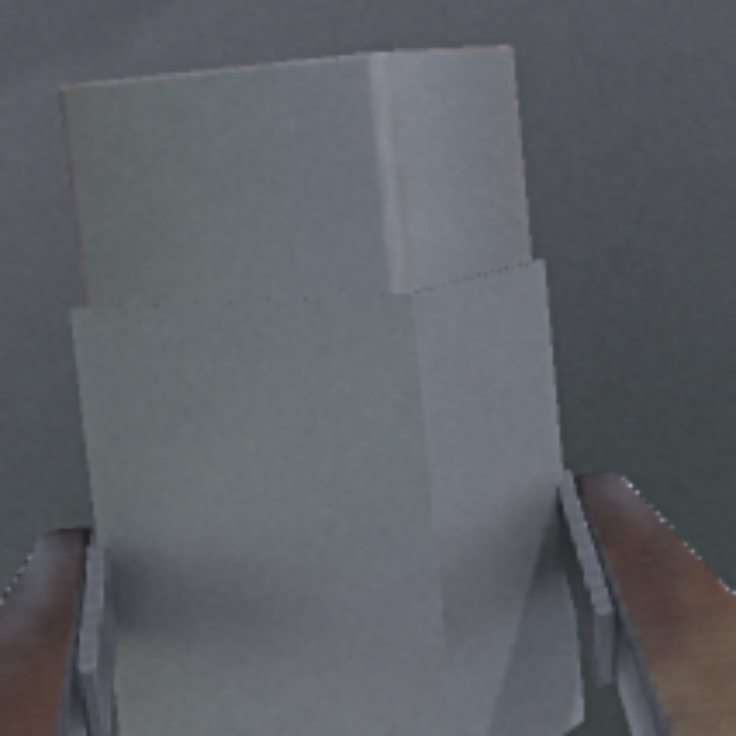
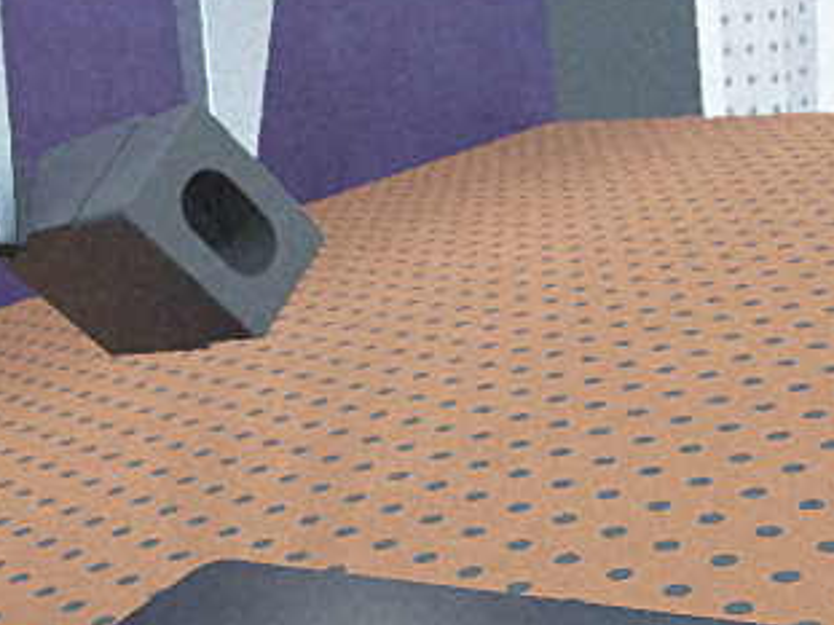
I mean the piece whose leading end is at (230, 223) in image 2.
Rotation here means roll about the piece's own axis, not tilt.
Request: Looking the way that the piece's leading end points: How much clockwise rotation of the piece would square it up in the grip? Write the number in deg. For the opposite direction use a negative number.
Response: 32
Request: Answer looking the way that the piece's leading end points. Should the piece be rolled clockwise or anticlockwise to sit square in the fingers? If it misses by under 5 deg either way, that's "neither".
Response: Clockwise
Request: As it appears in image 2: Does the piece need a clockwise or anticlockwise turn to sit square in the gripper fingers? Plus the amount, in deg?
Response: 32 deg anticlockwise
